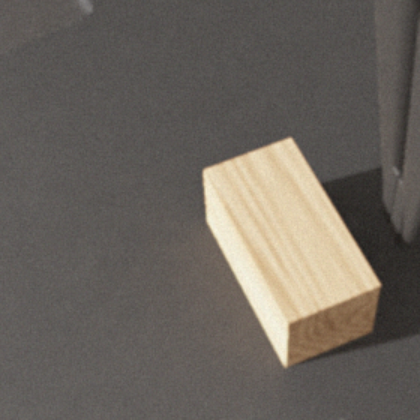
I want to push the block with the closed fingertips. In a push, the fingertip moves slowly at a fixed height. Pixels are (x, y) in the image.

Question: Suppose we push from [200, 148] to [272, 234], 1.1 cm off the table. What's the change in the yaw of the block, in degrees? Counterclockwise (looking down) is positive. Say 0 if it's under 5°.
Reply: 0
